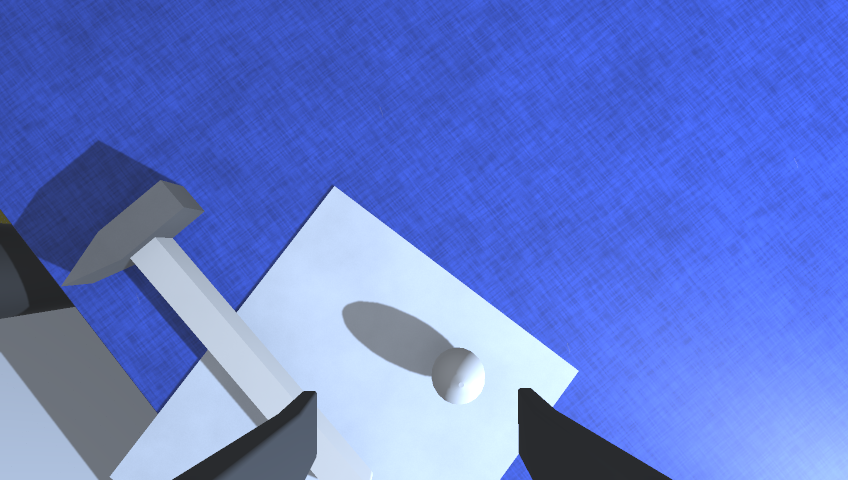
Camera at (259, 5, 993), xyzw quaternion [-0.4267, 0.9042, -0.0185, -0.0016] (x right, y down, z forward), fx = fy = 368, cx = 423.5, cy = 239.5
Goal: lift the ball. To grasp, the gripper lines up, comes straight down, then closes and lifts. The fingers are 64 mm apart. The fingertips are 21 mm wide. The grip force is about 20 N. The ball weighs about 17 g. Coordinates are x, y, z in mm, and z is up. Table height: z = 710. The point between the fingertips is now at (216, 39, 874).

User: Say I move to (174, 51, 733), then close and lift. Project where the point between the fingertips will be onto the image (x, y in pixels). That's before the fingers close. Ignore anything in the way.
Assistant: (443, 386)

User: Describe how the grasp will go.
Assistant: It's held firmly, and lifts cleanly.
